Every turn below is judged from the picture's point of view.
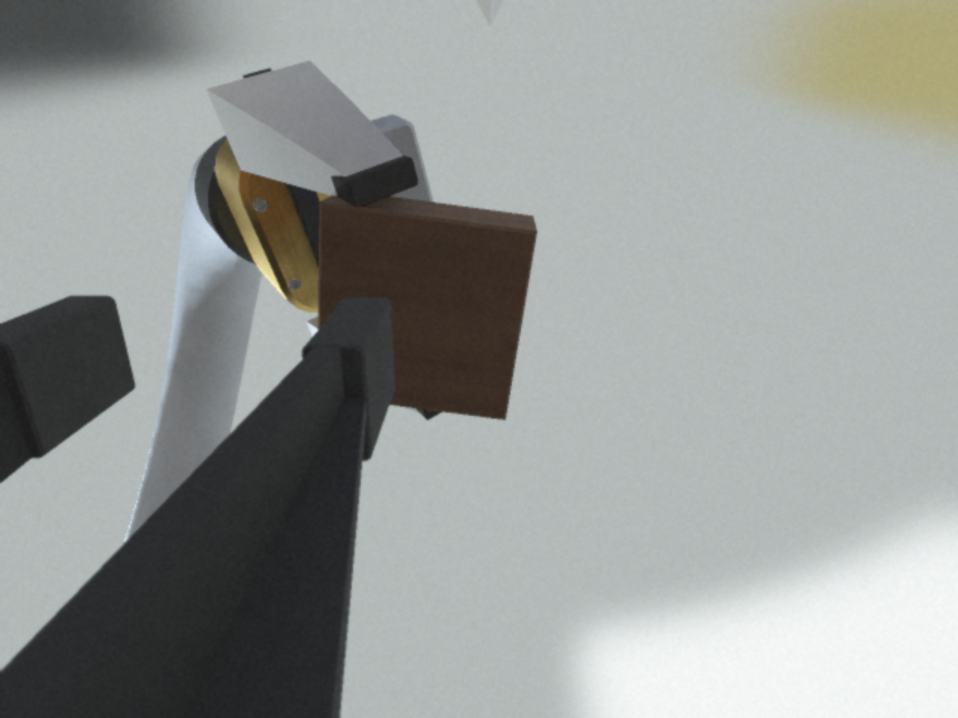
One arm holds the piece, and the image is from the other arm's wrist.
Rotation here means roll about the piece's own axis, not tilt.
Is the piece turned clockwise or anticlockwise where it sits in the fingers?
clockwise
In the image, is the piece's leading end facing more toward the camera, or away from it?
toward
